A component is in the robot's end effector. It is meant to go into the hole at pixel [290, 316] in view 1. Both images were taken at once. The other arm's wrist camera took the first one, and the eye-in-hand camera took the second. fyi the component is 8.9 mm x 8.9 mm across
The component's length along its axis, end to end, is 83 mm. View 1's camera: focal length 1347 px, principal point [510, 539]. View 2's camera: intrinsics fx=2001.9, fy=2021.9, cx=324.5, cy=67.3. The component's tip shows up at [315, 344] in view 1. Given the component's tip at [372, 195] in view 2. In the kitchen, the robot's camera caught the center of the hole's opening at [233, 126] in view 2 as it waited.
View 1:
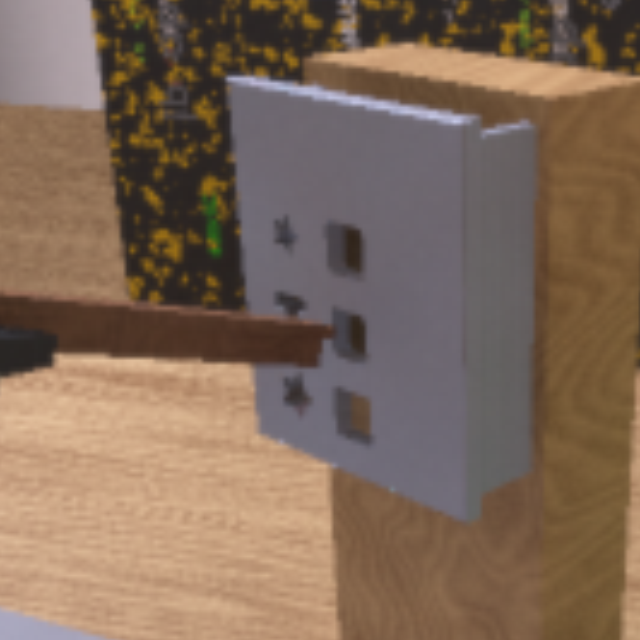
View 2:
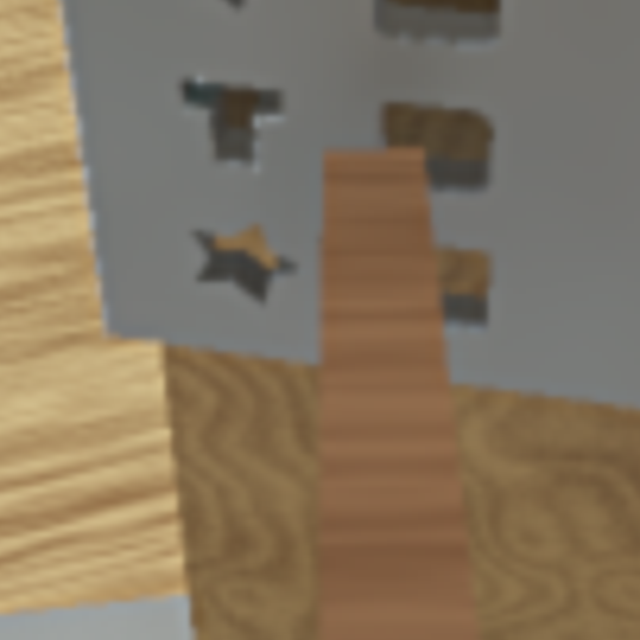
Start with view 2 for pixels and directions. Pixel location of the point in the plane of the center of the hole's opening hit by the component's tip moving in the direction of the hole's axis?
[382, 156]
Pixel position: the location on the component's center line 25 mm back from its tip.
[380, 337]
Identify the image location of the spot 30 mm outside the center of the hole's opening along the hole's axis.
[149, 382]
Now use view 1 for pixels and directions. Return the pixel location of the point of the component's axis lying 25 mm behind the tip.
[233, 338]
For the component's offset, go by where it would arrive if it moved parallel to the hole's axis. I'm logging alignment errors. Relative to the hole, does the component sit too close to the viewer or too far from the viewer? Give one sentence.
It sits too close to the viewer.
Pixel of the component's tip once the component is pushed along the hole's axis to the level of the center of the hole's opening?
[334, 338]
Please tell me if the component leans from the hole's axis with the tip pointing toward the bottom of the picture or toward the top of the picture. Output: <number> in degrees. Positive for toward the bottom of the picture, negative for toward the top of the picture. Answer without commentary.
13
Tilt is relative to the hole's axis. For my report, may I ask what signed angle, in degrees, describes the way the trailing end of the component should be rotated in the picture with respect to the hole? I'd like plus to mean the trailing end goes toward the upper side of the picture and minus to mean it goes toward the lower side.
-13°
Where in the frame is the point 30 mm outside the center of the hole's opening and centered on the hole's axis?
[171, 352]
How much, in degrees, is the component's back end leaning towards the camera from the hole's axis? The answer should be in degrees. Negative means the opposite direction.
18
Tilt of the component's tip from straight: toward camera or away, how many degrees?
Away, 18°
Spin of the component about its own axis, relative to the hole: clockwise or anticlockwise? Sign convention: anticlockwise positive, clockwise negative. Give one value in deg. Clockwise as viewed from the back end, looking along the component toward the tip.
2
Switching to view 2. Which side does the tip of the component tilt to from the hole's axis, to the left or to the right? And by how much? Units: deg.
6° left
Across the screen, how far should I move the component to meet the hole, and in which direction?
13.6 mm to the left
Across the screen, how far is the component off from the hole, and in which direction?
13.6 mm to the right
